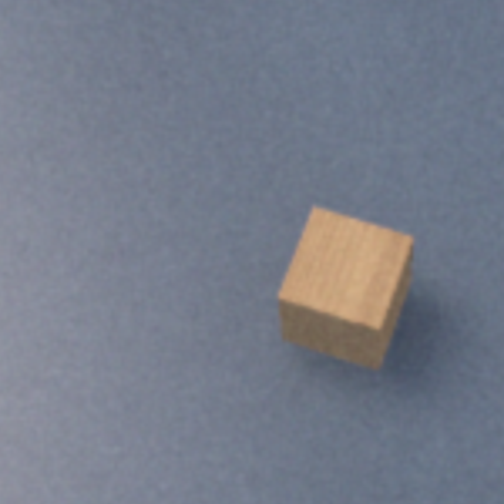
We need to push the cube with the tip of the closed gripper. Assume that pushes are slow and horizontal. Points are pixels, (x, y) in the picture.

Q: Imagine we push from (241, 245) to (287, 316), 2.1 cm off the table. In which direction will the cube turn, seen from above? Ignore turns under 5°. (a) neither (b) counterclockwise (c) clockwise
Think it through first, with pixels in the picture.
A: In the picture, it goes mostly down.
The center of mass is at (346, 289). Projected to the push's height, it's at (346, 278).
The push's line passes left of the center of mass.
Pushing down, left of the center of mass, turns it counterclockwise.
Answer: b
